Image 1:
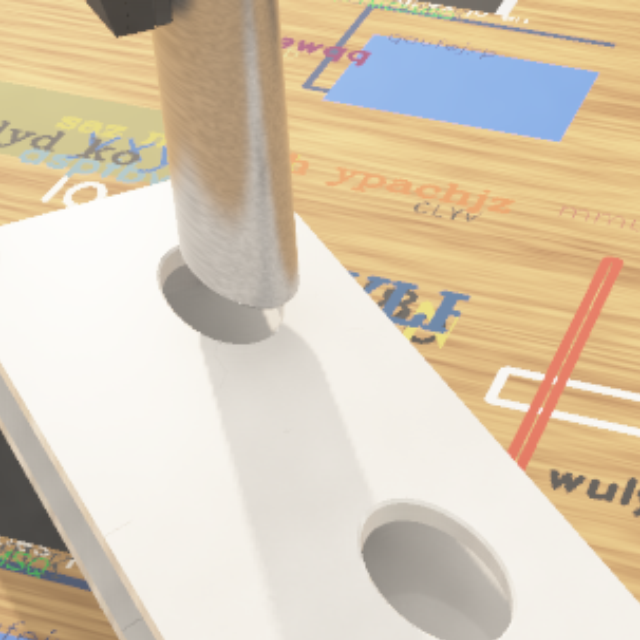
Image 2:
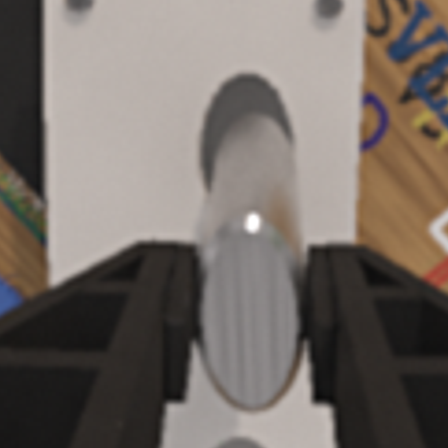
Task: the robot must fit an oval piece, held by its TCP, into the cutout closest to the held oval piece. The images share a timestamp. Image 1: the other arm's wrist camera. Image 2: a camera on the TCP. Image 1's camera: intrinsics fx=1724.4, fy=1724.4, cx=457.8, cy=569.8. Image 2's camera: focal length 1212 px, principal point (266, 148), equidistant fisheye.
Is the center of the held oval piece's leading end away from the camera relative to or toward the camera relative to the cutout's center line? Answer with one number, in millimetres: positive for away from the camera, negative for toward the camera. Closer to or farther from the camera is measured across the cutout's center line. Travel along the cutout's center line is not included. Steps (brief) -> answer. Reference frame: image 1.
Image 1: leading end at (239, 266), cutout at (219, 290)
Image 2: leading end at (256, 189), cutout at (245, 155)
Let g be the gap along the axis, d the offset away from image 1's camera, and s the offset to the right in image 1
s ≈ 2.9 mm
In image 1 it looks 2.9 mm out along the axis: 0.82 g + 0.57 d = 2.9
In image 2 it looks 4.9 mm out along the axis: 0.26 g - 0.92 d + 0.3 s = 4.9
Solving: g = 5.5 mm, d = -2.8 mm
Answer: -2.8

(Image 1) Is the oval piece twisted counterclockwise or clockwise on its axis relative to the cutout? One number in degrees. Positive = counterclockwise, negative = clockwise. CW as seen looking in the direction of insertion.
3

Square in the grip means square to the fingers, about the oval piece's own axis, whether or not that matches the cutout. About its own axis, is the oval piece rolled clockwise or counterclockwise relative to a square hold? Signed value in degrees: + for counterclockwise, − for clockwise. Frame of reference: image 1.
3
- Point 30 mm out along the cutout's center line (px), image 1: (197, 88)
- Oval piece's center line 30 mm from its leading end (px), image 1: (217, 57)
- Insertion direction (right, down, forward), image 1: [-0.01, 0.72, 0.70]
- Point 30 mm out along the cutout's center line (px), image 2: (242, 216)
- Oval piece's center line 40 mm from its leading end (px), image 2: (251, 288)
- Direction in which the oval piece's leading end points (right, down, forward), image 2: [0.01, -0.26, 0.97]
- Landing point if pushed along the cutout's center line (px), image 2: (256, 178)
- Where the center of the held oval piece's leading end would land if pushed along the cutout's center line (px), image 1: (242, 301)

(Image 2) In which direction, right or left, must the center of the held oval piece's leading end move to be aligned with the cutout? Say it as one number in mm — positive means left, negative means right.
1.8
